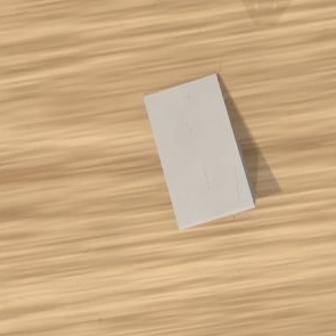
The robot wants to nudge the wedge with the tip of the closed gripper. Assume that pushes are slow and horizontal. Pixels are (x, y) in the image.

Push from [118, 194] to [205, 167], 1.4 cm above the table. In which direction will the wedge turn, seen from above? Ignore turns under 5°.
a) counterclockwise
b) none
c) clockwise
b
